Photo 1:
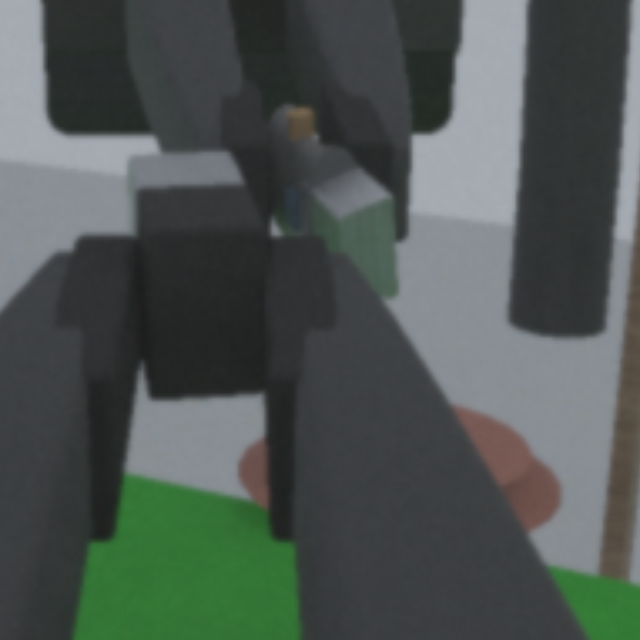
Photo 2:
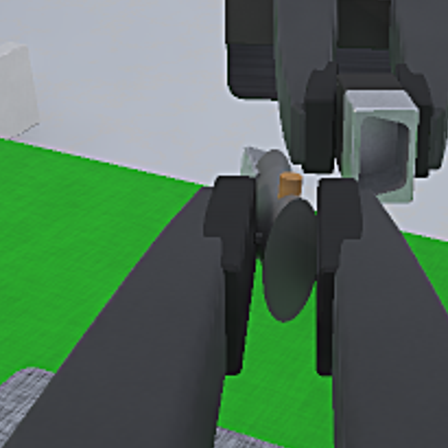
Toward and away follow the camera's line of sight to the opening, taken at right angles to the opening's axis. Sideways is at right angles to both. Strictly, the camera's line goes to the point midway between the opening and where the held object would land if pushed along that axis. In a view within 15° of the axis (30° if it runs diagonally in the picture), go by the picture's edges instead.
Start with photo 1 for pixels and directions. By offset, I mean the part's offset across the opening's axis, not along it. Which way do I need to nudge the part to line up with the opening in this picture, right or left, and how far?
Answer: Left, 17.8 mm

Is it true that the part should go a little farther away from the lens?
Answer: No

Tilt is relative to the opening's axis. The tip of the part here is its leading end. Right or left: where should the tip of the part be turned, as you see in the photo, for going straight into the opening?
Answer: left

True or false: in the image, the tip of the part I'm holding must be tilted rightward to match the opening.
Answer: False
